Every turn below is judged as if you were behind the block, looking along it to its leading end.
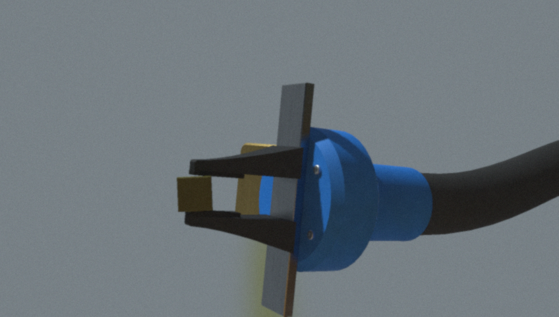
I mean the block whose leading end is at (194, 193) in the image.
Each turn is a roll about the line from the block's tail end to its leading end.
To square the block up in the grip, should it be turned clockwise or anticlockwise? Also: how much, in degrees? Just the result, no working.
7.6° anticlockwise

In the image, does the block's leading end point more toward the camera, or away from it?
Toward
